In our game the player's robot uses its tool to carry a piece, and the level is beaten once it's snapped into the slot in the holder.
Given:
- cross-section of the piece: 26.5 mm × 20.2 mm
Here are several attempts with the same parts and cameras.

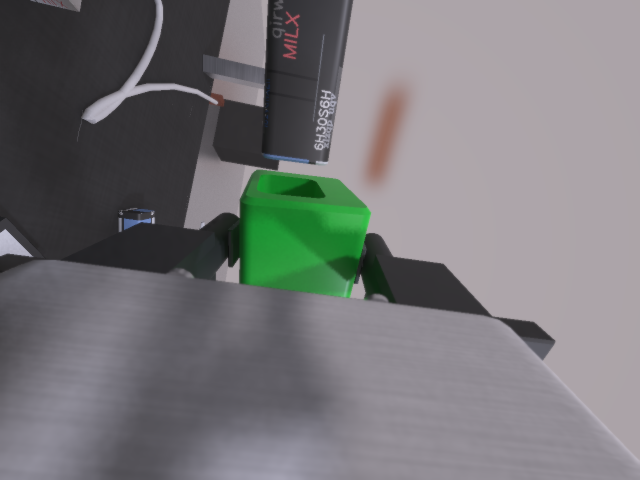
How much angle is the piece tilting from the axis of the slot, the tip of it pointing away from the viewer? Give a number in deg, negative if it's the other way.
0
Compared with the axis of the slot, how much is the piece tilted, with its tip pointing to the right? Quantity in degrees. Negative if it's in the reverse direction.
0
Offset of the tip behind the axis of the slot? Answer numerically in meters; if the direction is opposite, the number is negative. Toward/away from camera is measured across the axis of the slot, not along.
0.0000

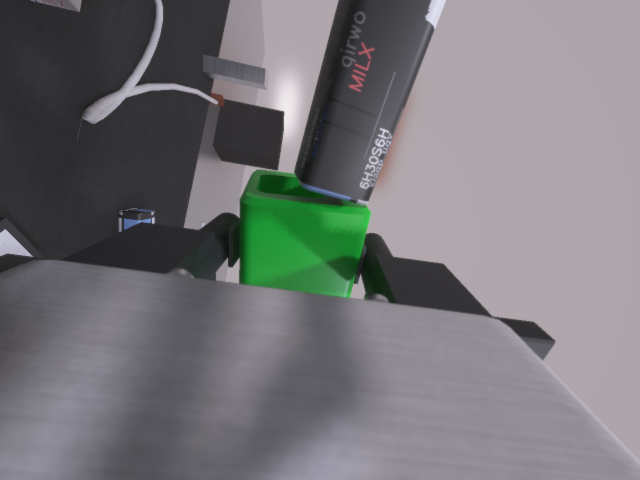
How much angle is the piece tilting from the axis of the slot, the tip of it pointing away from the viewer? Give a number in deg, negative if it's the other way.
-4
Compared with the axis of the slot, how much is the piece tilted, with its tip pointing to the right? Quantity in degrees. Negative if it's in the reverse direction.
-9
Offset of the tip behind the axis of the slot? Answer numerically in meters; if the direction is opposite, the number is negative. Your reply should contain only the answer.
-0.0115

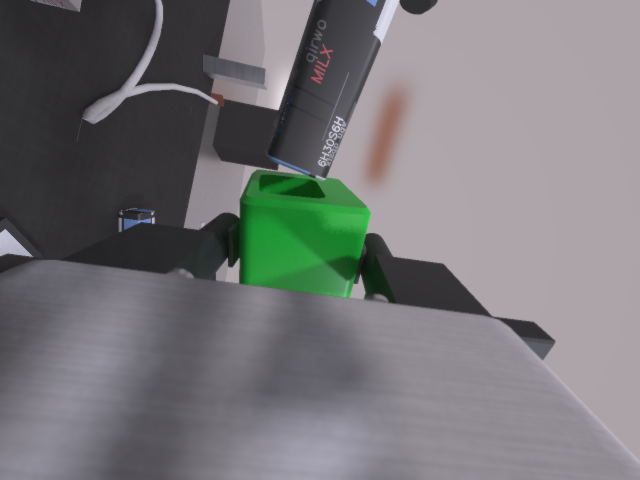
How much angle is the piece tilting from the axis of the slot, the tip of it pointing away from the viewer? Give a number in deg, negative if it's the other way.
-5
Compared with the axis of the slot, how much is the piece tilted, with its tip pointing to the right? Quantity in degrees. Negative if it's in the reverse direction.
-15
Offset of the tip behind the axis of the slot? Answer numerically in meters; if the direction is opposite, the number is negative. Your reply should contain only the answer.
0.0035

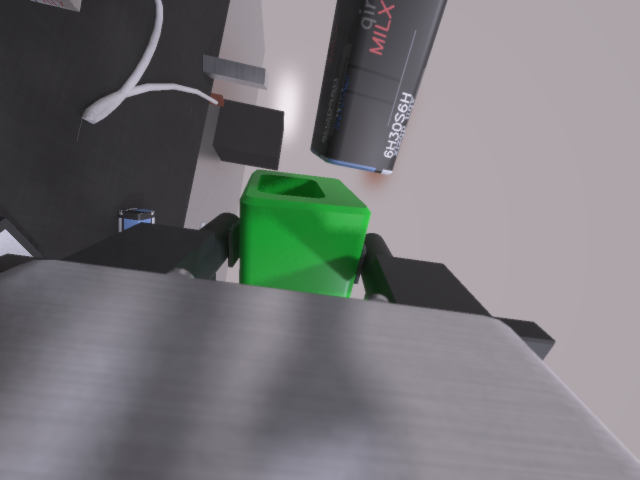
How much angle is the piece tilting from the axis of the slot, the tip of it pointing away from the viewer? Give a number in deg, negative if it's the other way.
-1
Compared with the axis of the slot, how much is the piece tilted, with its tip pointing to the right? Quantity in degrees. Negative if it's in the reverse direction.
-3
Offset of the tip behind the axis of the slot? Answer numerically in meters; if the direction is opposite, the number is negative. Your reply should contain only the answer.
-0.0081

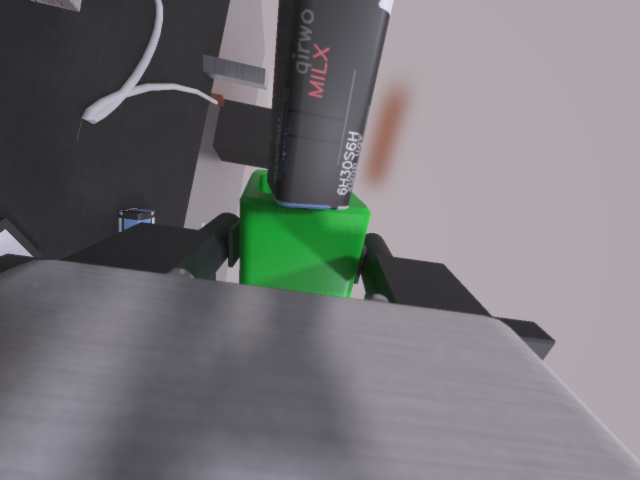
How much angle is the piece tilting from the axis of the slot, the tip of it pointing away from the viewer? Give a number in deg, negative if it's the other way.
0
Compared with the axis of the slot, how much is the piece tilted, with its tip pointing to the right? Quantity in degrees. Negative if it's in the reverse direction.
-1
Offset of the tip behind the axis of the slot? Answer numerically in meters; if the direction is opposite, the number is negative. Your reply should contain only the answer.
-0.0151

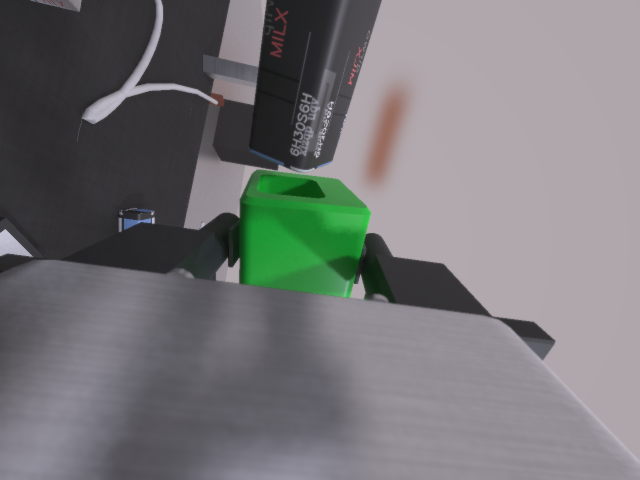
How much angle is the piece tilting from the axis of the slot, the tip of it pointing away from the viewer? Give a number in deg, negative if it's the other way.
8
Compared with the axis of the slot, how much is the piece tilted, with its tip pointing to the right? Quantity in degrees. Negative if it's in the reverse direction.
-7
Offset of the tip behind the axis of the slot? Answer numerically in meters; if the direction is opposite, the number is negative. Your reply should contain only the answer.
-0.0021

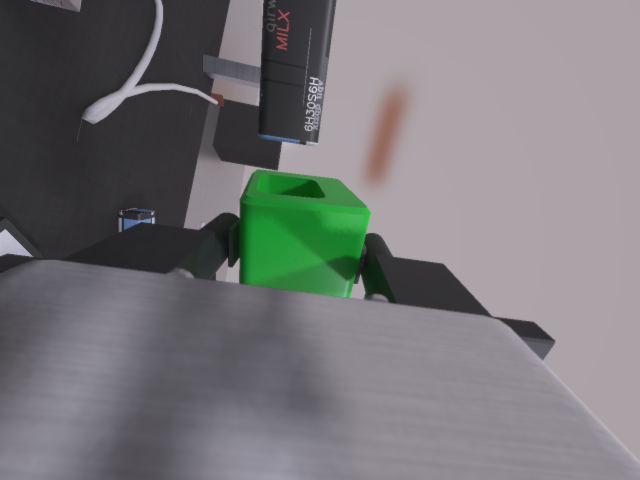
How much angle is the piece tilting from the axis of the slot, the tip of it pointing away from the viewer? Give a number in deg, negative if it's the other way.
-2
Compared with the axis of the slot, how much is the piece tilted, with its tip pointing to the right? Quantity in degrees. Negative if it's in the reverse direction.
0
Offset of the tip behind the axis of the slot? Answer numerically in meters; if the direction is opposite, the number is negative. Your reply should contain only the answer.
0.0120

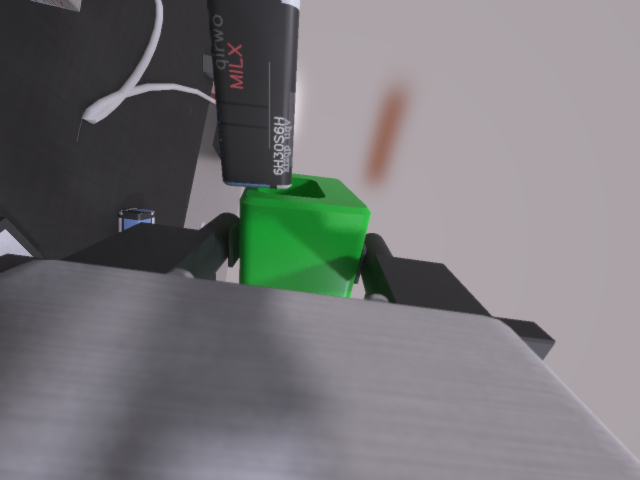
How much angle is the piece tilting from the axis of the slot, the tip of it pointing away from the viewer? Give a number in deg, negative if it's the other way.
2
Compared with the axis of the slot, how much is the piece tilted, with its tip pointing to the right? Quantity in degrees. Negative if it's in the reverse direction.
3
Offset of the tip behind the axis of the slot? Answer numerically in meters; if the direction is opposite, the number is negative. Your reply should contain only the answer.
-0.0017
